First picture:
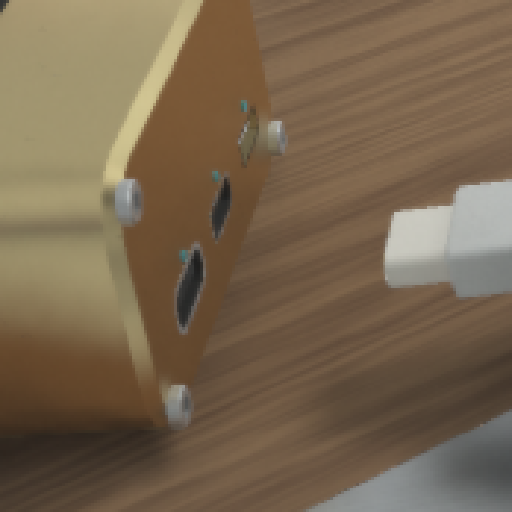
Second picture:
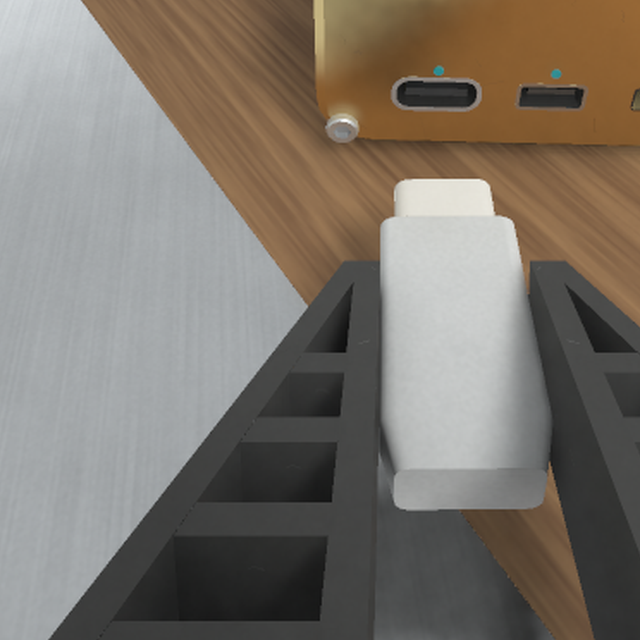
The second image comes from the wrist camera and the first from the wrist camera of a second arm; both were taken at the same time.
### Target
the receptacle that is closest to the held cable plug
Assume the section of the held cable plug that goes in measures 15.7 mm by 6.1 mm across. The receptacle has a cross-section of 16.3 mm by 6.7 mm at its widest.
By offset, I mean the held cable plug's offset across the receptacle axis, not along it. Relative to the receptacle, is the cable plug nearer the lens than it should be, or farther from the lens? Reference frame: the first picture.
Nearer
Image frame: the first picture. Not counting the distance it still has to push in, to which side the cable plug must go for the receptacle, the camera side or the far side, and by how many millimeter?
To the far side, 4.3 mm.
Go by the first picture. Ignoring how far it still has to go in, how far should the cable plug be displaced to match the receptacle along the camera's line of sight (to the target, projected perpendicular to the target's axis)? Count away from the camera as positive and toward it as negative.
+4.3 mm
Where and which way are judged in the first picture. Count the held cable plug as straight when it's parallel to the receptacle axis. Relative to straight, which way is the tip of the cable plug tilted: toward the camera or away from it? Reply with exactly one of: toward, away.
away
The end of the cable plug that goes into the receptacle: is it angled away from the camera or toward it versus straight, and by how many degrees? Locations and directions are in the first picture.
Away from the camera, 2°
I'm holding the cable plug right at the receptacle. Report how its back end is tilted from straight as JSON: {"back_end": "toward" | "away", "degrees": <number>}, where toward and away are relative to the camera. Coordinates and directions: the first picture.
{"back_end": "toward", "degrees": 2}
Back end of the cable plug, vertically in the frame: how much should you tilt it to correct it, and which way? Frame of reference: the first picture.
4°, down
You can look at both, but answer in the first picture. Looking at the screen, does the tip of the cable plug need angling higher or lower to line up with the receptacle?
Higher
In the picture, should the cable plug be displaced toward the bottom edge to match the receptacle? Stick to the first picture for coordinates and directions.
Yes
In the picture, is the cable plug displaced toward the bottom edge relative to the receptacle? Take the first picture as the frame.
No
